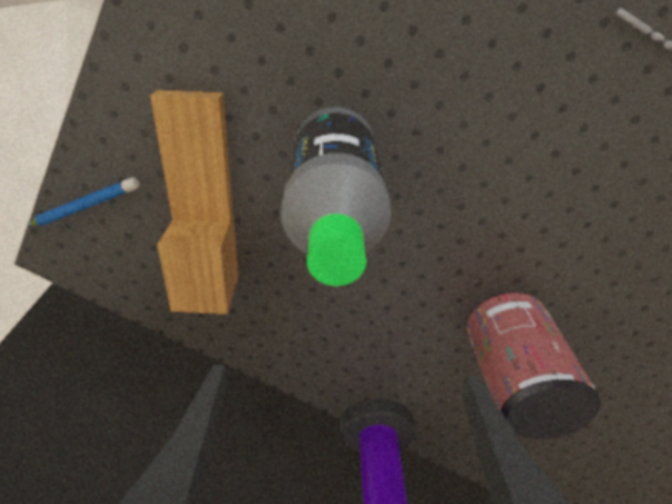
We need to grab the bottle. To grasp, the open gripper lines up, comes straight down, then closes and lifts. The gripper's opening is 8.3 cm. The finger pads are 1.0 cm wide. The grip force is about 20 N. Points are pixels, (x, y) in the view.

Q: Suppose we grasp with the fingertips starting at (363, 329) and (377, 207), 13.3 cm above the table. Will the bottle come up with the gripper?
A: No
